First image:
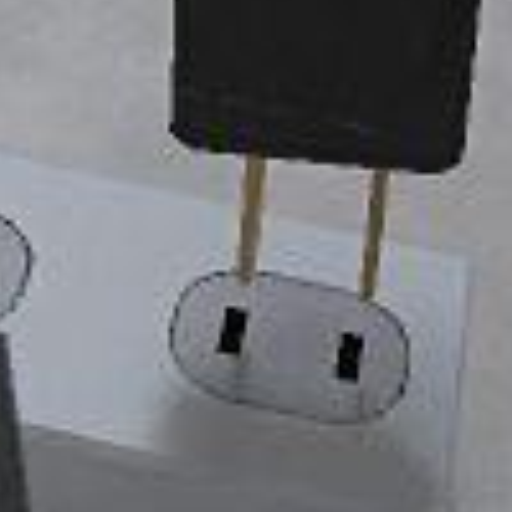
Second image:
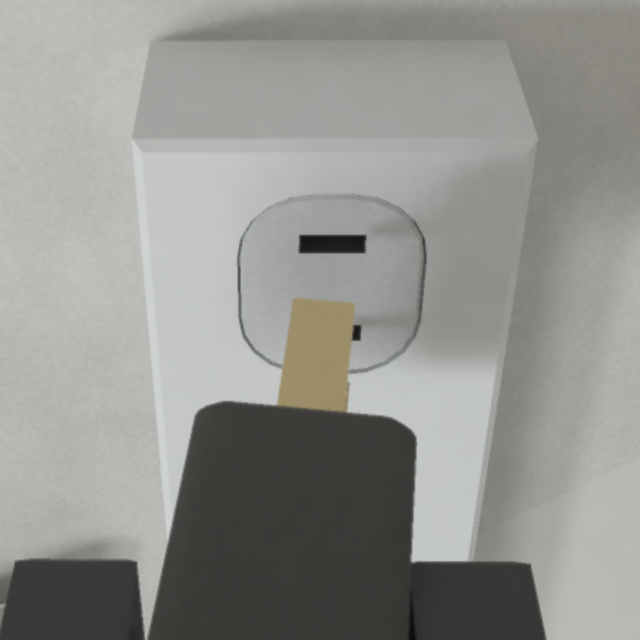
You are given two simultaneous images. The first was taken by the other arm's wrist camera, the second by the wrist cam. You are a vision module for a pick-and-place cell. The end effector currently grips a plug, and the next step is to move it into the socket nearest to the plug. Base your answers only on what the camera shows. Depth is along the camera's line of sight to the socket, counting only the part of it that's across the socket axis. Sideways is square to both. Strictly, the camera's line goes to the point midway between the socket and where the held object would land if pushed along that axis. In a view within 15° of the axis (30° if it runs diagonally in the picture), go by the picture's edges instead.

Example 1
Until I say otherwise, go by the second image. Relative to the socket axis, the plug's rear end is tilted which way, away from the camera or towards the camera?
Away

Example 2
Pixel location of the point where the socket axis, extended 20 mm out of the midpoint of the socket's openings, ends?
(338, 417)

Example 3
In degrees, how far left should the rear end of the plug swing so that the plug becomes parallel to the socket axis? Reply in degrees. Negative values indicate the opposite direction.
-7

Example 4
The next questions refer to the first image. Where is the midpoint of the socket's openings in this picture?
(291, 344)

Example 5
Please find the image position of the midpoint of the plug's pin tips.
(308, 275)

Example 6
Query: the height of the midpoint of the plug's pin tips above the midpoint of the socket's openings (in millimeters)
8.8 mm

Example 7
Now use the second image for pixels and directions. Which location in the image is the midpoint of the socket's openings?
(330, 289)

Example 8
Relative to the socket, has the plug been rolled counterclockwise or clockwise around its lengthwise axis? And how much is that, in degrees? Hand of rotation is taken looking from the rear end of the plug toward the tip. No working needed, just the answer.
0°

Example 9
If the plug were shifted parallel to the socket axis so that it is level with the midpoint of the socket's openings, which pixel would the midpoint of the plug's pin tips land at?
(320, 290)

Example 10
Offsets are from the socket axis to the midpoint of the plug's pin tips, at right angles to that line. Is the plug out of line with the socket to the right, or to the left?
left

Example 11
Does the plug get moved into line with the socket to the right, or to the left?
right

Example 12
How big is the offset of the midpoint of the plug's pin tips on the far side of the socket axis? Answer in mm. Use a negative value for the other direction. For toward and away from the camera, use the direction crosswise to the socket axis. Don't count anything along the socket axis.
+0.1

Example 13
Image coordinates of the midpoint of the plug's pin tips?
(322, 343)

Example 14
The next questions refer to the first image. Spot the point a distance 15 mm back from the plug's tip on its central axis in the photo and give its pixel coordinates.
(319, 150)

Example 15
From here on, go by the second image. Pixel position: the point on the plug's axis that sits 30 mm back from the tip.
(290, 601)

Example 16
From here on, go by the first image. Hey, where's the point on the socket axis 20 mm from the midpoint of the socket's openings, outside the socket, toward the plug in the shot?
(331, 201)

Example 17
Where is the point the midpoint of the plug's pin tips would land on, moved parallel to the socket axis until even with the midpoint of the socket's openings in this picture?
(291, 336)

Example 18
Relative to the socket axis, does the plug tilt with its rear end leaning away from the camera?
Yes

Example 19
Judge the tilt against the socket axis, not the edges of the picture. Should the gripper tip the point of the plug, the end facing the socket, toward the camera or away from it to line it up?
Away from it

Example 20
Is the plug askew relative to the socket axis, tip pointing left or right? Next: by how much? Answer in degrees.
Right, 8°

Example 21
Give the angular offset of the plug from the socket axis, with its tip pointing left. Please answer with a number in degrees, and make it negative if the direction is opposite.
-8
